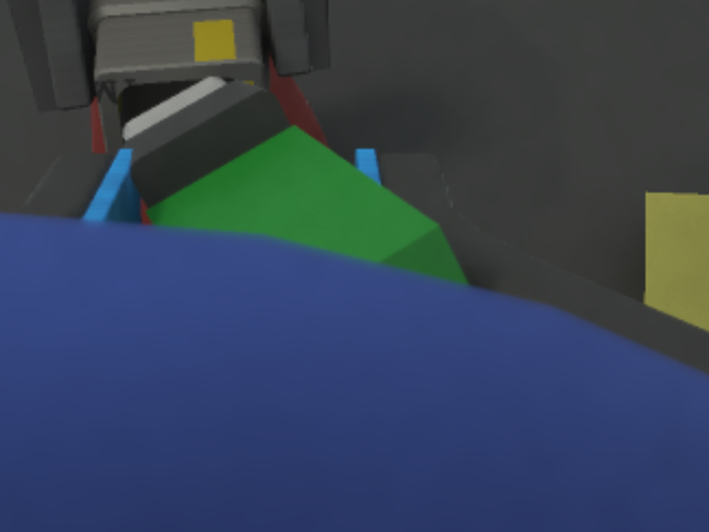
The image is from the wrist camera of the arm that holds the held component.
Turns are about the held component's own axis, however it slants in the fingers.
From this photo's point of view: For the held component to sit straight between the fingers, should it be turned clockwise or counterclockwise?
Clockwise
